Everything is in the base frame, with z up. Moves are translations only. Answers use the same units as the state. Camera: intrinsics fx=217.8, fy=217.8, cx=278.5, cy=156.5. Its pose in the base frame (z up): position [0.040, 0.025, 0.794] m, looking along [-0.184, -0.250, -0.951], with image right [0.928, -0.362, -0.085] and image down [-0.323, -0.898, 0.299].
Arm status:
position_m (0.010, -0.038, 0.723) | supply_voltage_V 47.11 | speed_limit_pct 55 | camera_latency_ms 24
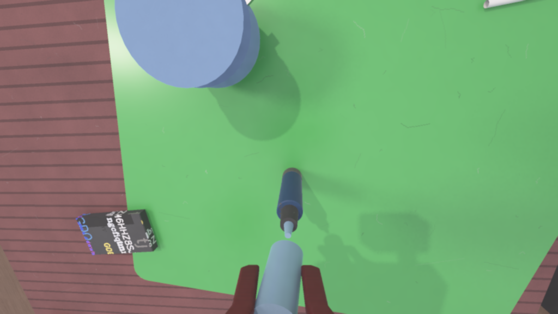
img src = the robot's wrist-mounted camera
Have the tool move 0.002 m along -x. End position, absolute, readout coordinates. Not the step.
(0.008, -0.038, 0.723)
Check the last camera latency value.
24 ms
